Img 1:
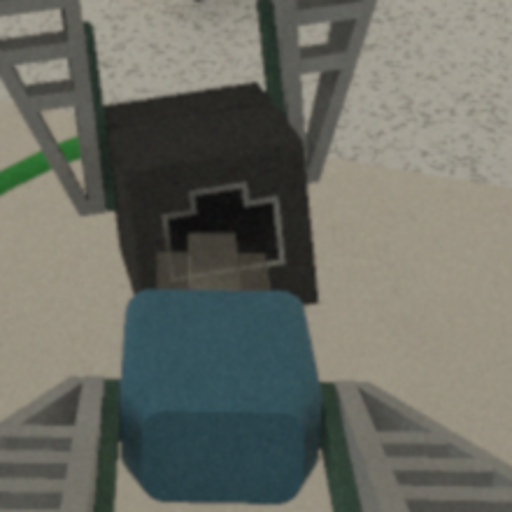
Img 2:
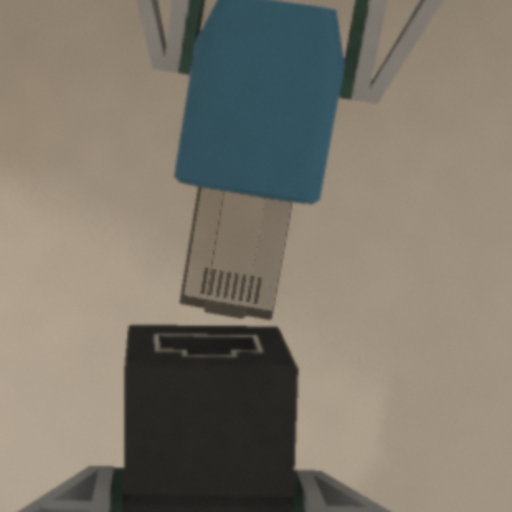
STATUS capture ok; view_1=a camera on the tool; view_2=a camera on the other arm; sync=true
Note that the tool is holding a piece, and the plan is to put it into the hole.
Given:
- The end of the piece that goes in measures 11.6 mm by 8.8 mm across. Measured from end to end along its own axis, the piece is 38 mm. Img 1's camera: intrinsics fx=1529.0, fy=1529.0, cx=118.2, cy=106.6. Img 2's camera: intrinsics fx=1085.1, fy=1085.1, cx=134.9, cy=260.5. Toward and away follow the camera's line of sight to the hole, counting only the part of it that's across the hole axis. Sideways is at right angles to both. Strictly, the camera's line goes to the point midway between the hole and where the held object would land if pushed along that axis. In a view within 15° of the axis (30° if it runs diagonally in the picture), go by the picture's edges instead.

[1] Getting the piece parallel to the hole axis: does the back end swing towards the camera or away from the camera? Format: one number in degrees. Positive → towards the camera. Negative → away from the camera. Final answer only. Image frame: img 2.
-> 1
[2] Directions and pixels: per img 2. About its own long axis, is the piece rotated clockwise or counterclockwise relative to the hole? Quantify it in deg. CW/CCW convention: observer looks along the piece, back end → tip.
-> Clockwise, 7 degrees
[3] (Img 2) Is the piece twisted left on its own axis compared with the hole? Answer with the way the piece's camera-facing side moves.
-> Yes
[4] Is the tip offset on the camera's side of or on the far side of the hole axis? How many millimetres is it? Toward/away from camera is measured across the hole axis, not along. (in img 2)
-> Far side, 3.0 mm
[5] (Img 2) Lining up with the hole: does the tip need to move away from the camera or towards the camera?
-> Towards
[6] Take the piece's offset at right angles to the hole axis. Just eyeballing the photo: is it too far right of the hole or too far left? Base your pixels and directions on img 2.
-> It's too far right.
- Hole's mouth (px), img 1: (223, 239)
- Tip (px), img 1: (210, 280)
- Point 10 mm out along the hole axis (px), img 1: (240, 272)
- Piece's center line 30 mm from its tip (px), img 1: (219, 413)
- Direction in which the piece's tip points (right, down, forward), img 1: [0.03, -0.29, 0.96]
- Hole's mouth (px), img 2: (207, 343)
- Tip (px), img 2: (226, 307)
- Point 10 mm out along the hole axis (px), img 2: (208, 264)
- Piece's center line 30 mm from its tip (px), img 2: (267, 68)
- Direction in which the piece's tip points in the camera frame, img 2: [-0.15, 0.97, 0.17]
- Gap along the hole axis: 3.9 mm
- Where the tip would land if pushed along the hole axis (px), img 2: (226, 337)
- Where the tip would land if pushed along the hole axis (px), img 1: (204, 266)
